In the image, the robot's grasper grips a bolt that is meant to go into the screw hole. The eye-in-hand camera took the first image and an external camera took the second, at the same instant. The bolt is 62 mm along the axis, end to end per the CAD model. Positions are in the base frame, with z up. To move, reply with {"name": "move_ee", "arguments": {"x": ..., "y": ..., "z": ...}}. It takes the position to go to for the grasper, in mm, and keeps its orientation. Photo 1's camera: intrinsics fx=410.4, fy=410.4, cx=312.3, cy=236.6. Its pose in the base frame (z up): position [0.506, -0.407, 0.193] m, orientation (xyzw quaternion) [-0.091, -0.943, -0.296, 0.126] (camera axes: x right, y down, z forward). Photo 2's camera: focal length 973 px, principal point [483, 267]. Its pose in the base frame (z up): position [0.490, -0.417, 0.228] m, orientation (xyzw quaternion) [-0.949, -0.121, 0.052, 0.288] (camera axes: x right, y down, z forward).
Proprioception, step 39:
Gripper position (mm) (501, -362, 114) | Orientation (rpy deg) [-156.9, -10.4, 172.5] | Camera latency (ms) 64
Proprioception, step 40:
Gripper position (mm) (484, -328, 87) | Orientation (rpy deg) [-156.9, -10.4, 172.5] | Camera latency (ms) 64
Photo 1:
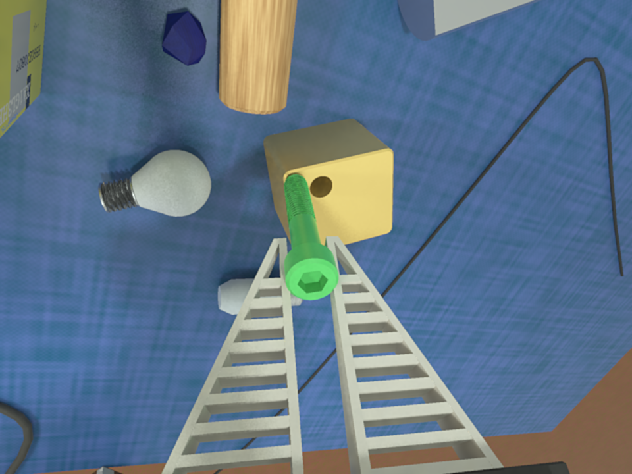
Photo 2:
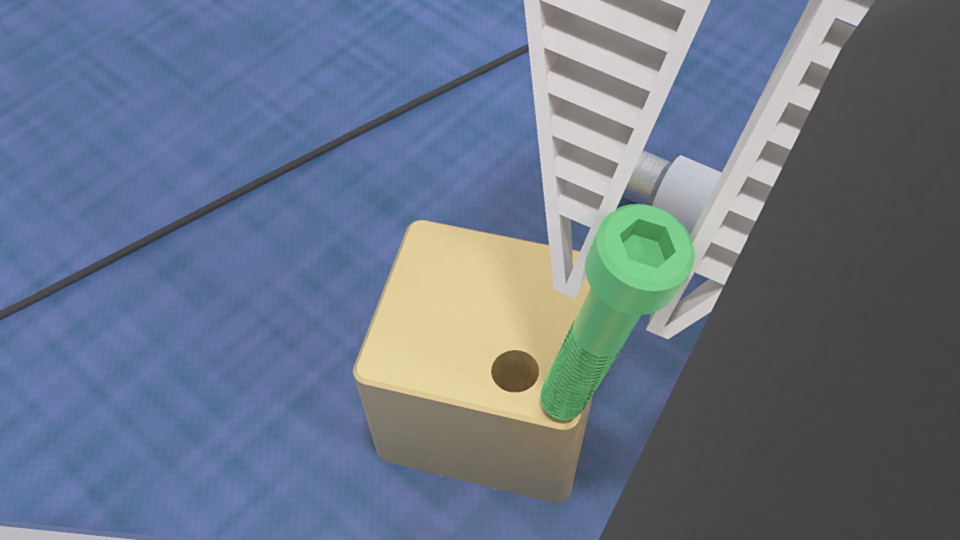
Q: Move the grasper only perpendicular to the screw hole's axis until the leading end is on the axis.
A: {"name": "move_ee", "arguments": {"x": 473, "y": -323, "z": 87}}
